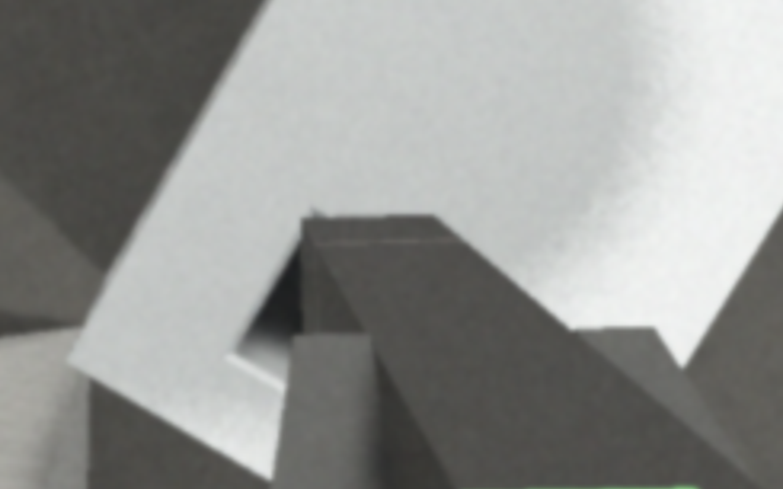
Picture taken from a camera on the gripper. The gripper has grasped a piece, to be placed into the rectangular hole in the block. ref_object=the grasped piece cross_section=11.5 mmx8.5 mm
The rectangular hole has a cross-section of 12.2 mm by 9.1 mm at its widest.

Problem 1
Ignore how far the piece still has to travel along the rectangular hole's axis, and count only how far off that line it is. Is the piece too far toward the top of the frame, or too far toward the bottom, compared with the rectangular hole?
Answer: Too far toward the top

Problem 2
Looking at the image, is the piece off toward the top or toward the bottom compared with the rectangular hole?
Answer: It's off toward the top of the image.

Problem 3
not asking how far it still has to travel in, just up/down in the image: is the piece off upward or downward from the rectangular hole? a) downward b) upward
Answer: b

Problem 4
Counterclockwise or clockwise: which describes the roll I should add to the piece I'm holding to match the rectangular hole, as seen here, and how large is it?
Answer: Clockwise, 32°.

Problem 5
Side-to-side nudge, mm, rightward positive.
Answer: -2.2 mm

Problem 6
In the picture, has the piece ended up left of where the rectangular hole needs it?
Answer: No

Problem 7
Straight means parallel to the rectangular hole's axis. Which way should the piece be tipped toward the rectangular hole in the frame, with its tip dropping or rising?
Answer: rising

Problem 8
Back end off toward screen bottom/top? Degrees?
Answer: Toward screen top, 2°

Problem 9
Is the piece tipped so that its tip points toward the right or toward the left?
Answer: Its tip points toward the left.

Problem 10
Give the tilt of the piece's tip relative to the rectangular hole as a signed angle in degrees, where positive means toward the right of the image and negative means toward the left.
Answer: -3°
